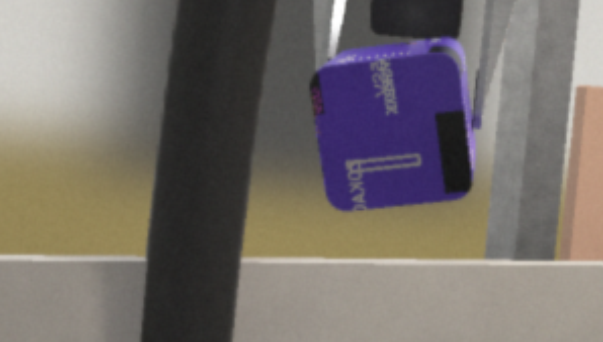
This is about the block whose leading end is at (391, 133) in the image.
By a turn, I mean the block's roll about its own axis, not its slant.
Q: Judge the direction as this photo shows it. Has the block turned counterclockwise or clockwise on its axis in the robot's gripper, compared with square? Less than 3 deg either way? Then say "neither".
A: Counterclockwise
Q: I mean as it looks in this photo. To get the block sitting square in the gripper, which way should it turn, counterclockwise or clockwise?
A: Clockwise
